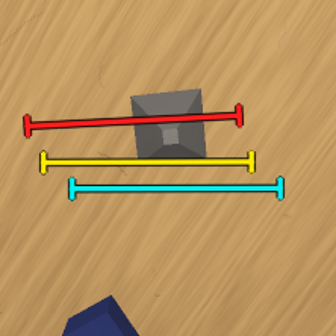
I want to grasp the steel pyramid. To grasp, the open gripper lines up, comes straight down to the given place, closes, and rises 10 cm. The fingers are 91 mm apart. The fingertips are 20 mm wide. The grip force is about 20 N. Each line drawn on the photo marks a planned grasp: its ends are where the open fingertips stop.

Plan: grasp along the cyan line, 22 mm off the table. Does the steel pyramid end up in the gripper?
No
